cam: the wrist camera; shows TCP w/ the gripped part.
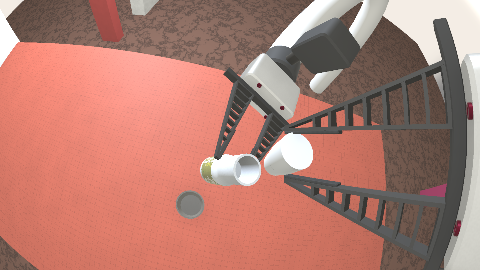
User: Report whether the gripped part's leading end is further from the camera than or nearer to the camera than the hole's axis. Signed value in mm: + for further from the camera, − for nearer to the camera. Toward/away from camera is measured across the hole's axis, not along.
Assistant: 6
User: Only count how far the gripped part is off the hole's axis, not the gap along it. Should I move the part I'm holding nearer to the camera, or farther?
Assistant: I should move it nearer.
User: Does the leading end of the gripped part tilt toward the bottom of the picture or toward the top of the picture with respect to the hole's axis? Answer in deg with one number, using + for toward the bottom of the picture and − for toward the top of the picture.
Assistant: 13
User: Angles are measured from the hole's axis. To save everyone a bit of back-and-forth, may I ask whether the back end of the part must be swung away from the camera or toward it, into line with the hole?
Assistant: Away
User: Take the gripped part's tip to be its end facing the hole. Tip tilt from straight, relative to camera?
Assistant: 10° away from the camera.
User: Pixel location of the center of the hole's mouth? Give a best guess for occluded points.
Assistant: (248, 170)
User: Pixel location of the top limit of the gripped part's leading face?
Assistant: (272, 153)
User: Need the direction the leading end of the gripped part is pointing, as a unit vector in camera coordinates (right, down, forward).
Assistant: [-0.31, 0.39, 0.87]
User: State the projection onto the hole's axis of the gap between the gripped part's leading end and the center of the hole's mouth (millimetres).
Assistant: 20
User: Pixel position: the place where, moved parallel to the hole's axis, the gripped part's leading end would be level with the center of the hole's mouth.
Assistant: (255, 165)
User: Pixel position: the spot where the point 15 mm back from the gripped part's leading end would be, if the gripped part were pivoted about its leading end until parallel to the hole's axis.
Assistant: (291, 163)
